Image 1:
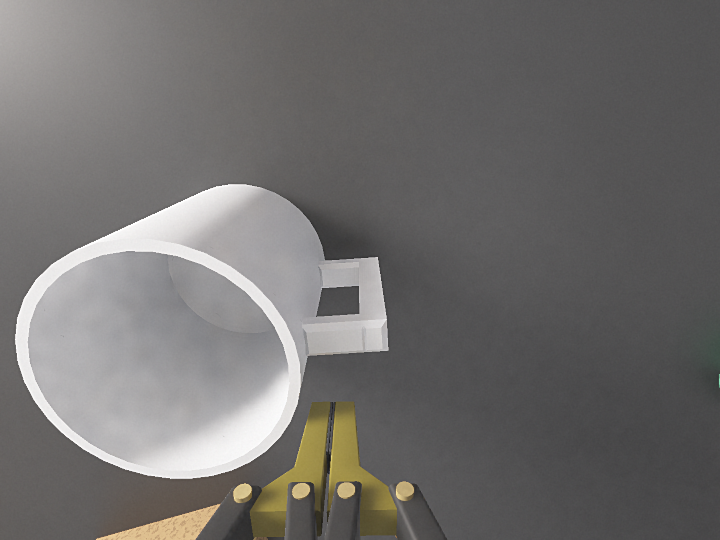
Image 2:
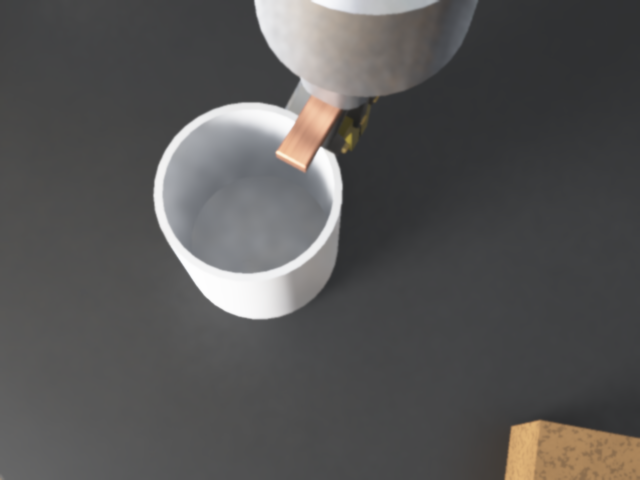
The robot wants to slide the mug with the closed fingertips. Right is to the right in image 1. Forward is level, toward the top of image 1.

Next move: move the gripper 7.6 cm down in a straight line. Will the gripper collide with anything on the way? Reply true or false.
true
